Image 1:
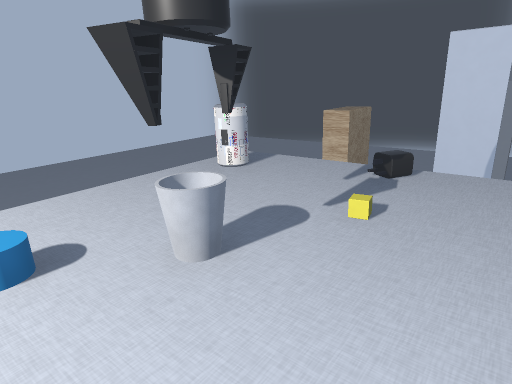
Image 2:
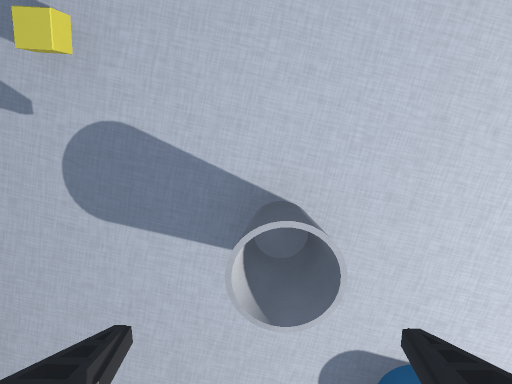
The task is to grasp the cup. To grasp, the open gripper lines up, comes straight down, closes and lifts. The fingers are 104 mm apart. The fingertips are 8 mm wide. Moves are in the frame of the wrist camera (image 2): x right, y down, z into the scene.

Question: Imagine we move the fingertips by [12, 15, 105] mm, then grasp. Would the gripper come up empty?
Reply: Yes

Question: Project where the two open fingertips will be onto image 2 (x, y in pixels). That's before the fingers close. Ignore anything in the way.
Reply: [202, 296] and [357, 298]
